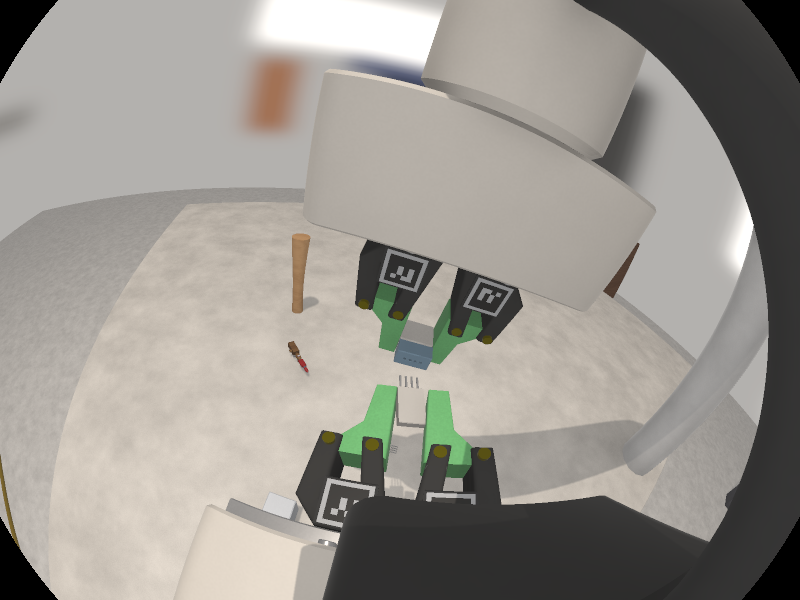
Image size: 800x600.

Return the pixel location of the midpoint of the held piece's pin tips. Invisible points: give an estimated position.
(408, 376)
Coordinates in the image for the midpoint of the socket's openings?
(412, 360)
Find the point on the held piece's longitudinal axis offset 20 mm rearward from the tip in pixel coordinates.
(411, 416)
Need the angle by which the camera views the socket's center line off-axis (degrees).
48 deg
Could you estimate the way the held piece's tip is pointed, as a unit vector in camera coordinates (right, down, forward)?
[-0.03, -0.61, 0.79]
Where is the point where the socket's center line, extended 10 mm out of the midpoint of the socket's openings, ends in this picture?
(410, 377)
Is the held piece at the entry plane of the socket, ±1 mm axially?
No
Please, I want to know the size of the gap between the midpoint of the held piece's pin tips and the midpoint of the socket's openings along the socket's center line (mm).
9.9 mm
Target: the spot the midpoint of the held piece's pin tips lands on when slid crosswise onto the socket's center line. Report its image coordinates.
(410, 377)
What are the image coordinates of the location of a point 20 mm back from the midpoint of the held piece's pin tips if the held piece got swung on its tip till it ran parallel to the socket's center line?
(403, 415)
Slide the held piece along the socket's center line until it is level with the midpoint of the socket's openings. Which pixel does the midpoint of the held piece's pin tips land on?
(410, 360)
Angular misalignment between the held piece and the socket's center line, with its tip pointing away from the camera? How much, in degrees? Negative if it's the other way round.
-2
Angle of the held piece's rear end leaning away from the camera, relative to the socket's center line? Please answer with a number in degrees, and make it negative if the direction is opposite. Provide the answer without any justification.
2
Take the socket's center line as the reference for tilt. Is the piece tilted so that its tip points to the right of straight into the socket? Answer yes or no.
no
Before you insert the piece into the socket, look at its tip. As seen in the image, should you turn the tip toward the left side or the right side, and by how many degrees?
The right side, 8 degrees
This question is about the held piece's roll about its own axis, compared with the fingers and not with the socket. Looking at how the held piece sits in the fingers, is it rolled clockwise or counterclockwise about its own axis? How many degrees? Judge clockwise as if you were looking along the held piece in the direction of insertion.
Clockwise, 14 deg
